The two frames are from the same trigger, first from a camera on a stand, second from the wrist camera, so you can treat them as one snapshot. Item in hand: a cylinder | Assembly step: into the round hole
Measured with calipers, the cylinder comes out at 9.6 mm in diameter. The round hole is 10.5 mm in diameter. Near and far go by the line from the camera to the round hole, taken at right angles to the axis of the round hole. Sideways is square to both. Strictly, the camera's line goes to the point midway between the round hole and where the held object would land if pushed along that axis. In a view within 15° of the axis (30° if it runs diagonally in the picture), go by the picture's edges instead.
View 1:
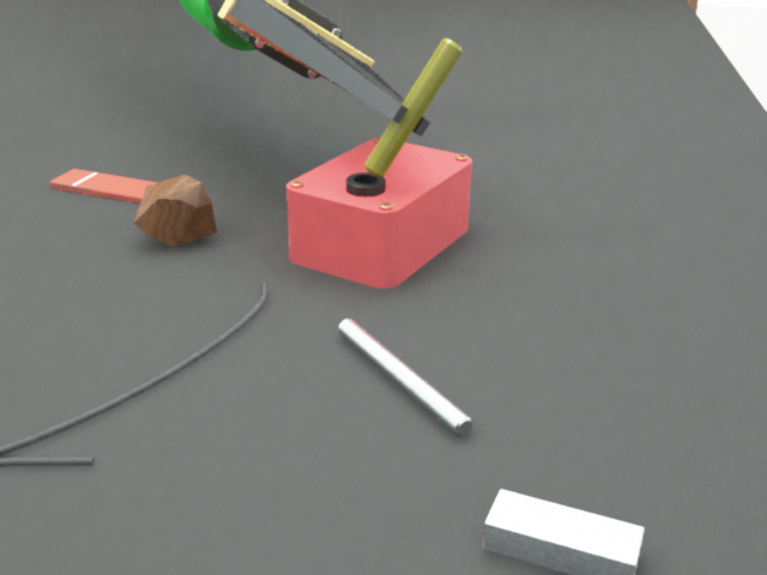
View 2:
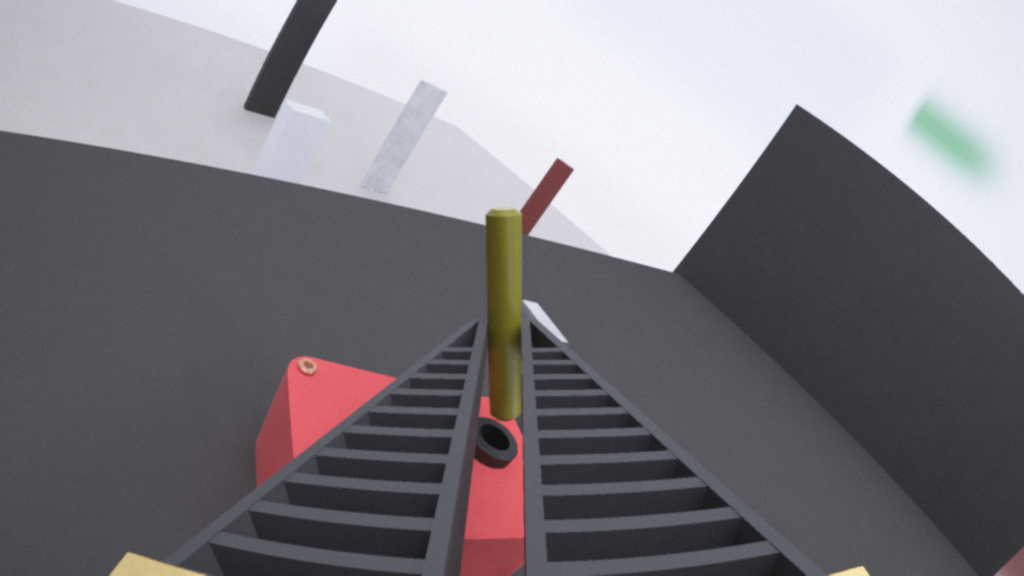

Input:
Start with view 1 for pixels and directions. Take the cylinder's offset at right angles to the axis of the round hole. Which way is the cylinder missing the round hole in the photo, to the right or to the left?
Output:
It's missing it to the right.
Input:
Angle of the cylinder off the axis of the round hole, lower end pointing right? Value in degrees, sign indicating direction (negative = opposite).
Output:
-32
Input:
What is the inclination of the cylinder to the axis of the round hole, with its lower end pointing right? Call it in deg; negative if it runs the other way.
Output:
-32
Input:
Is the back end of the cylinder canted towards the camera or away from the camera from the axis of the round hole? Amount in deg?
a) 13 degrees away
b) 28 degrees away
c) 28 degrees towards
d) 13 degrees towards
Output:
a
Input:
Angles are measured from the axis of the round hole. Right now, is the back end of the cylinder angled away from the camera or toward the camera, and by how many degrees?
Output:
Away from the camera, 13 degrees
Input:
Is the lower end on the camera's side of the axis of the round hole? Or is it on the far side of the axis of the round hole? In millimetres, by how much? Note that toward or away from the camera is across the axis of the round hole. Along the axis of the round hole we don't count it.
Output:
Camera's side, 5.2 mm
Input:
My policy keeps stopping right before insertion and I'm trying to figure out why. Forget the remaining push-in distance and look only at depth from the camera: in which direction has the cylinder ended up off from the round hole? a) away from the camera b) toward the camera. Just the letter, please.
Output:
b
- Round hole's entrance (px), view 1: (365,179)
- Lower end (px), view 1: (372,173)
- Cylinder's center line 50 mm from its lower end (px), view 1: (437,69)
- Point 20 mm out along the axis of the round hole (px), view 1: (365,134)
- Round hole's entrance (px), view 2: (495,437)
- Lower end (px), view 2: (505,415)
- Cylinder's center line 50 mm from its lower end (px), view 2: (503,254)
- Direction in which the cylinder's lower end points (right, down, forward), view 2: [0.00, 0.96, 0.28]
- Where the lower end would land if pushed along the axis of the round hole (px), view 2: (497,425)
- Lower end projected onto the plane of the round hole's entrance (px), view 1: (372,183)
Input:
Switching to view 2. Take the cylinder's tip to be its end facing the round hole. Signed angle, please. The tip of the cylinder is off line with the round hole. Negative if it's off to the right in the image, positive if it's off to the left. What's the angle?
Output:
-34°
